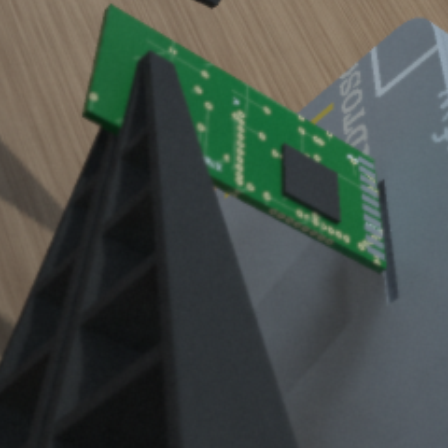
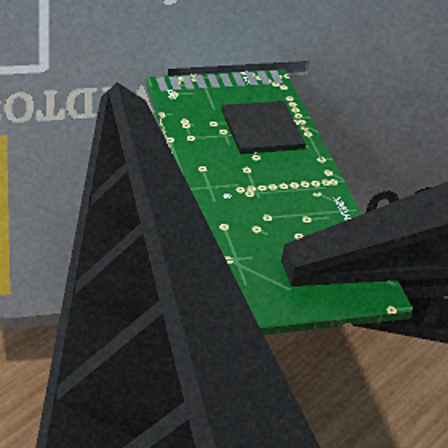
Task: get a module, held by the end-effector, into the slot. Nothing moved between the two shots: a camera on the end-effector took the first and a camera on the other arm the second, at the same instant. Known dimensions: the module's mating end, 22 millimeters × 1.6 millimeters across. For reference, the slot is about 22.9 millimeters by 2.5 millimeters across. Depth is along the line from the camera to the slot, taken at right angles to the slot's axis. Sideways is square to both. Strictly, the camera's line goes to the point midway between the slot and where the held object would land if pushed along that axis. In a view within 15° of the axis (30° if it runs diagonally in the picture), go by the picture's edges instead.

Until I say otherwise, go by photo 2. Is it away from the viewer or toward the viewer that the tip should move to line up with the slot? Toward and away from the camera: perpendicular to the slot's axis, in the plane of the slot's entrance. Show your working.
Photo 2: tip at (215, 76), slot at (239, 71)
Photo 1: tip at (377, 214), slot at (385, 238)
Let g be the gap along the axis, d the offset away from photo 2's camera, and s the offset to the right in photo 2
s ≈ -3.6 mm
In photo 2 it looks -0.8 mm out along the axis: 0.6 g + 0.8 d + 0.01 s = -0.8
In photo 1 it looks -2.8 mm across the axis (down is positive): 0.96 d + 0.26 s = -2.8
Solving: g = 1.3 mm, d = -1.9 mm
=> away
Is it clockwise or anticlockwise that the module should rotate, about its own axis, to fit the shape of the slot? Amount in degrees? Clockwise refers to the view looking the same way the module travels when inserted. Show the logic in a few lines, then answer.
Across its tip, its midline runs from (146, 81) to (283, 72)
Matched to the slot, that would run from (146, 81) to (283, 72)
So it's rolled about 0°
=> 0 degrees
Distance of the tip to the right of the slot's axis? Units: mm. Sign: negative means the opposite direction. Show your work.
Tip at (215, 76), slot at (239, 71)
Gap along the axis ≈ 1.3 mm
Pushed straight in, it lands at (213, 72)
Its miss has a component of 23.3 px to the left
Scale that way ≈ 6.43 px/mm
Offset = 23.3 / 6.43 = 3.6 mm
=> -3.6
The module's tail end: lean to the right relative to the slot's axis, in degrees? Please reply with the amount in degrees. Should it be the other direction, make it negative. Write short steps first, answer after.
Tip at (215, 76)
50 mm back along its center line: (317, 307)
If it were straight, that would be at (317, 307)
The difference has a component of 0.0 px to the right
At about 8.45 px/mm, that's 0.0 / 8.45 = 0.0 mm
Its tail end leans asin(0.0 / 50) = 0° that way
=> 0
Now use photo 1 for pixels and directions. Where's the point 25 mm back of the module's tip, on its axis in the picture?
(254, 145)
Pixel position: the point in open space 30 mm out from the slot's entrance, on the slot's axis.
(233, 155)
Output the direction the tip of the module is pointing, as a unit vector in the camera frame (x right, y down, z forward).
[0.78, 0.49, 0.39]
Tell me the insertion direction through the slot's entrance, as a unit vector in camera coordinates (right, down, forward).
[0.78, 0.49, 0.39]
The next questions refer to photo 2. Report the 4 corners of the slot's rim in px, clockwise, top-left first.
(168, 68), (309, 60), (307, 73), (167, 82)
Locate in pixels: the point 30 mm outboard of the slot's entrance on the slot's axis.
(296, 192)
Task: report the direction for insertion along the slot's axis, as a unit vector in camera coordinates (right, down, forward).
[-0.21, -0.58, 0.79]
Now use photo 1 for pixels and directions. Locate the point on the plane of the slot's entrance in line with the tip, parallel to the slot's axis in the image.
(383, 217)
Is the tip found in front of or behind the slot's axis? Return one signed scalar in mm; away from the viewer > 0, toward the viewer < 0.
3.0
